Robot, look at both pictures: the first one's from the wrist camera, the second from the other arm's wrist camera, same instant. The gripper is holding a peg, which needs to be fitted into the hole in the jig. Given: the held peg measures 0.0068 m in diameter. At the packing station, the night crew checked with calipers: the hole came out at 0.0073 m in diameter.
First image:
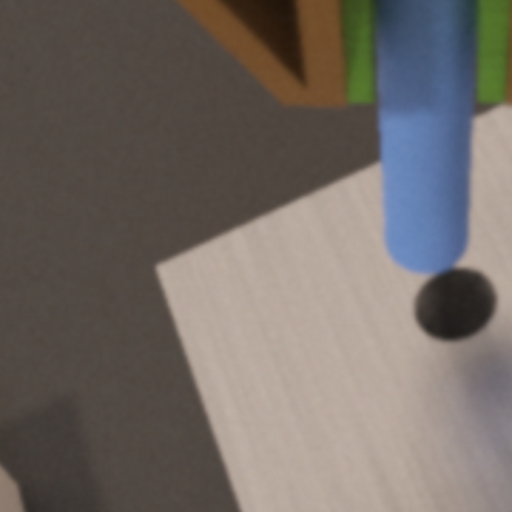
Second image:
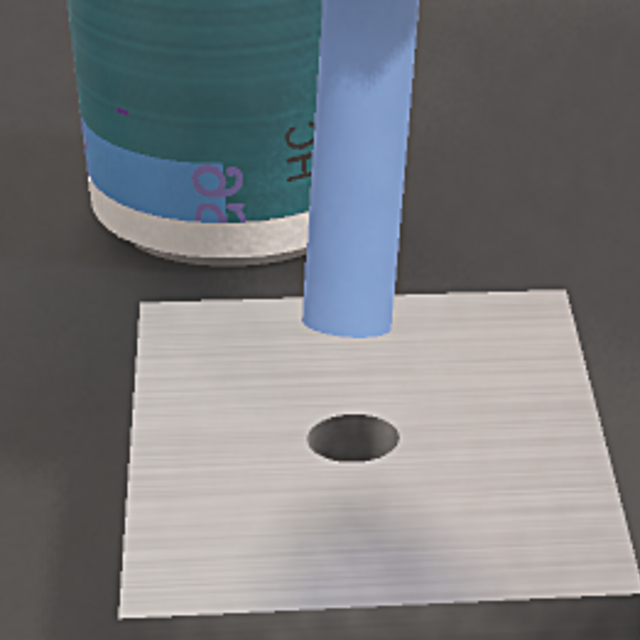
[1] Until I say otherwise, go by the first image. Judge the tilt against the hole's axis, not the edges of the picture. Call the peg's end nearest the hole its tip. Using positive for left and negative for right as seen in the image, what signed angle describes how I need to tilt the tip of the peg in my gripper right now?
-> -12°

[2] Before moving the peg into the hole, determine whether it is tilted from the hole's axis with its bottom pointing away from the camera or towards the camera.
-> away

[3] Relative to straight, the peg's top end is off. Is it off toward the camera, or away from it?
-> toward
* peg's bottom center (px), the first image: (426, 237)
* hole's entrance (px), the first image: (455, 303)
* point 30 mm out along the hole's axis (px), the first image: (364, 89)
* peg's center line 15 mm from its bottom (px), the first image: (426, 129)
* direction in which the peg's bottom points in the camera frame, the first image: [0.00, 0.58, 0.81]
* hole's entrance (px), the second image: (353, 438)
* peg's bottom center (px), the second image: (346, 324)
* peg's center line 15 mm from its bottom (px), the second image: (361, 125)
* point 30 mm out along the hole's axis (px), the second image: (338, 73)
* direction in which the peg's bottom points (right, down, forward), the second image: [-0.12, 0.89, 0.44]
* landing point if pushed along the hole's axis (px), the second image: (351, 438)
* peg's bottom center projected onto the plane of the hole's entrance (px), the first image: (454, 302)

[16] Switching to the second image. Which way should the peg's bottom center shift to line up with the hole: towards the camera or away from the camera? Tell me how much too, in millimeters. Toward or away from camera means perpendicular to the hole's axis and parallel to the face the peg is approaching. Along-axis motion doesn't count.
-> away, 0.1 mm

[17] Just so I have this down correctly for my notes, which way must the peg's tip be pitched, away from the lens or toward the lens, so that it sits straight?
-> Away

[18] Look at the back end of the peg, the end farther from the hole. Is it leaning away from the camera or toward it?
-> Away
